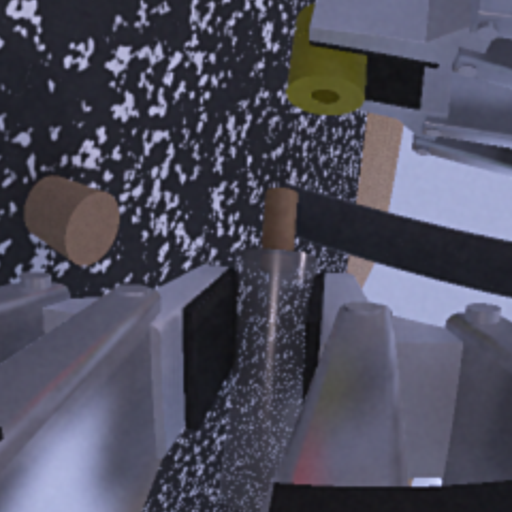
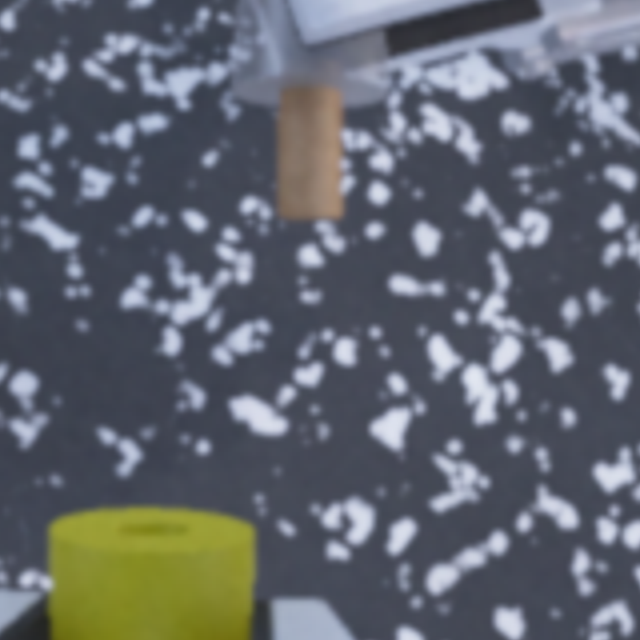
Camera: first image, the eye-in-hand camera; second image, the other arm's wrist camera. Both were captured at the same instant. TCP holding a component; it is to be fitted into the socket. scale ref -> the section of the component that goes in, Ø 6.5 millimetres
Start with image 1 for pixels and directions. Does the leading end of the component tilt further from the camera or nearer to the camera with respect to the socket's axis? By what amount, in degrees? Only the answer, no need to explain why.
nearer, 1°

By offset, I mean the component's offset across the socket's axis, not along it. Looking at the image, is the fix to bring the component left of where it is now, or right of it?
The fix is to bring it right.

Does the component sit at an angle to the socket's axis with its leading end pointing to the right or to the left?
left

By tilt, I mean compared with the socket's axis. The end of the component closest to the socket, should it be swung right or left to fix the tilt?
It should be swung right.

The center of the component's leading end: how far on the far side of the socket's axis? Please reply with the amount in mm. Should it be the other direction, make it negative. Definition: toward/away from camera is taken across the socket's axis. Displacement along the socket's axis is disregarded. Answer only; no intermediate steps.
-14.4

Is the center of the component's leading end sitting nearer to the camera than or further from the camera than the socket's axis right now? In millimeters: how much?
nearer, 14.4 mm

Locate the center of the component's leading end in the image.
(281, 192)

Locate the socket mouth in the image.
(325, 97)

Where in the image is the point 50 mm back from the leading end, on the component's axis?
(264, 443)

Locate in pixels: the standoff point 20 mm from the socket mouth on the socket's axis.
(318, 169)

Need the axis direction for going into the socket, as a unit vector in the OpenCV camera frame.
[0.09, -0.93, 0.36]

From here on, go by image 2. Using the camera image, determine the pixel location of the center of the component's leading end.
(309, 217)

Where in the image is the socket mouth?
(152, 528)

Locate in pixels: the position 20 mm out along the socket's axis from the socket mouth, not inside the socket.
(156, 323)

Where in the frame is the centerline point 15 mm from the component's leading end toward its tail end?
(310, 77)

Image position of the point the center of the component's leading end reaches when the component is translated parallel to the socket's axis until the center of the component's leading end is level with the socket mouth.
(298, 519)

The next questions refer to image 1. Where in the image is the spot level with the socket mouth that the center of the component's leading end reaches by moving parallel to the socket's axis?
(298, 62)

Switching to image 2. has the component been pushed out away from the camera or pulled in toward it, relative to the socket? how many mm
pushed out away from the camera, 6.5 mm

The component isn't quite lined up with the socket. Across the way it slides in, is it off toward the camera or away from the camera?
away
